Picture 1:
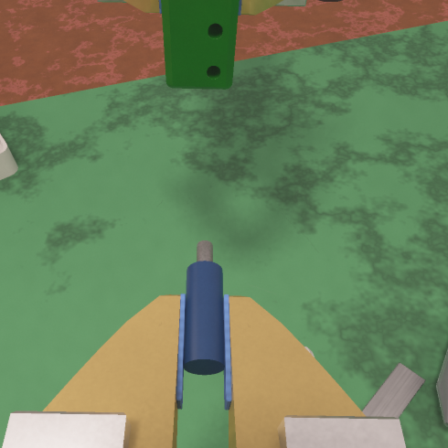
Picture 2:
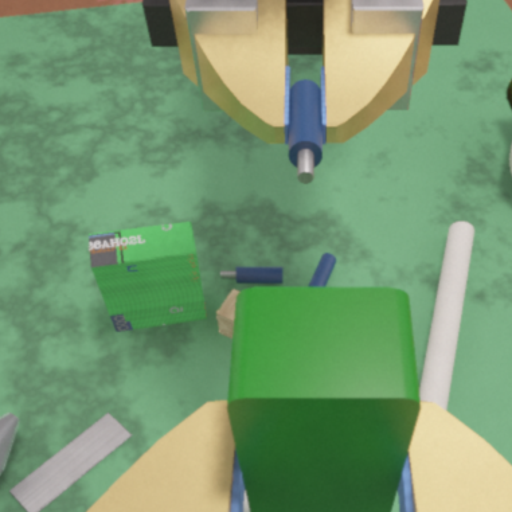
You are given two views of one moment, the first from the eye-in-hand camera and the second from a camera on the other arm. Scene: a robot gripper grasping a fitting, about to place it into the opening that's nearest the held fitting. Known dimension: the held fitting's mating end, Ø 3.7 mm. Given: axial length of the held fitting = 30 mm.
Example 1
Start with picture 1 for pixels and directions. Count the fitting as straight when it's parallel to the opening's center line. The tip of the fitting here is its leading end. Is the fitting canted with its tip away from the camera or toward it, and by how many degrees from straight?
Tip away from the camera, 2°

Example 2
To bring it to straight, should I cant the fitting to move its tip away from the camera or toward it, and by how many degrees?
Tip toward the camera, 2°

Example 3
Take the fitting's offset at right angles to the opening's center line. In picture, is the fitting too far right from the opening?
No

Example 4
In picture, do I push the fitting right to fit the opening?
Yes
